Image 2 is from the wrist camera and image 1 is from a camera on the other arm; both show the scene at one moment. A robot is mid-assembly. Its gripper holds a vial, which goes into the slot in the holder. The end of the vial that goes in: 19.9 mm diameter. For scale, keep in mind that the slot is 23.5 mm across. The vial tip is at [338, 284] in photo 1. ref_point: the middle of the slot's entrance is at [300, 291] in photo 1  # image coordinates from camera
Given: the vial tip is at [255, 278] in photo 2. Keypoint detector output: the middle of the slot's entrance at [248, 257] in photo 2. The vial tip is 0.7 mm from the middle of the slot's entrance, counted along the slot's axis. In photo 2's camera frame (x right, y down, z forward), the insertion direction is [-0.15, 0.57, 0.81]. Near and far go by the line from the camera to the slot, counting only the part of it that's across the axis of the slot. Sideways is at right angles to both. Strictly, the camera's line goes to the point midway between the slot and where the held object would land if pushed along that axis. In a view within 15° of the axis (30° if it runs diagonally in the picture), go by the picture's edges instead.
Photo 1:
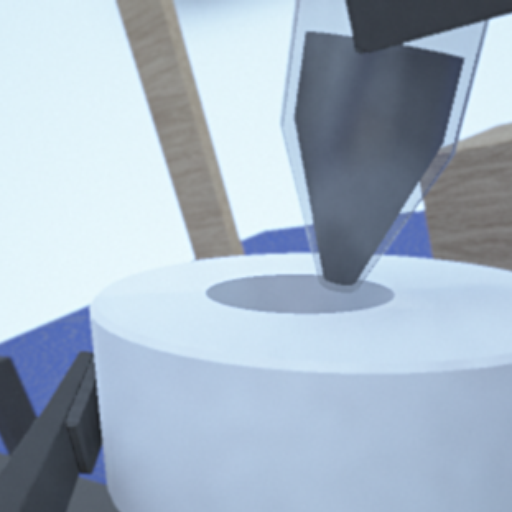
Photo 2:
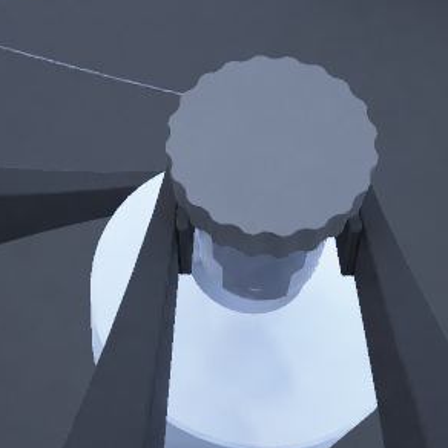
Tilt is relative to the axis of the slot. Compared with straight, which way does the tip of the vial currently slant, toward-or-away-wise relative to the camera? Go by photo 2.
Away from the camera
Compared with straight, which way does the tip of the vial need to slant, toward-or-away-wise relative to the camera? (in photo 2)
Toward the camera
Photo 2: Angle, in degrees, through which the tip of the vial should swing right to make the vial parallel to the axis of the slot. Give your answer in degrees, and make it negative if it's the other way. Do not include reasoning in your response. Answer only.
-6
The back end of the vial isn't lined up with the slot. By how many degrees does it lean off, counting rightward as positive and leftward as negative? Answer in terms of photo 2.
-6°
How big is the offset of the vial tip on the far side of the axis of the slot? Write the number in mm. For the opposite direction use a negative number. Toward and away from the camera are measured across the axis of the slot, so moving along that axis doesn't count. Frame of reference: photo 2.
-4.0
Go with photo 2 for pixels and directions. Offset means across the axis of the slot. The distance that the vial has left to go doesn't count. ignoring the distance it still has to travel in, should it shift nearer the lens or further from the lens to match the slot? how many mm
further from the lens, 4.0 mm
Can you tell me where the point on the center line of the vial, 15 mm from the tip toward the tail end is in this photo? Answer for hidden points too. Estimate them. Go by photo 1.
[362, 163]
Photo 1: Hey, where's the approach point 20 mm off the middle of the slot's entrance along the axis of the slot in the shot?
[302, 118]
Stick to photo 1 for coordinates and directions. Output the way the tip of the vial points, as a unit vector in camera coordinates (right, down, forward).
[-0.14, 0.85, 0.51]
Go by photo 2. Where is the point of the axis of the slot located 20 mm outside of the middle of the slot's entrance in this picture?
[271, 198]
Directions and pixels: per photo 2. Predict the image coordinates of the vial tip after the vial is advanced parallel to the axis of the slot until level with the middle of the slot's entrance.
[255, 279]
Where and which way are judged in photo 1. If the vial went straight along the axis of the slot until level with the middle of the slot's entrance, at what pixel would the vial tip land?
[338, 290]
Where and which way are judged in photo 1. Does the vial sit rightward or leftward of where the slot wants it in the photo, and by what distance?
Rightward, 4.8 mm
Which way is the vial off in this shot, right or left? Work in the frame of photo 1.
It's off to the right.
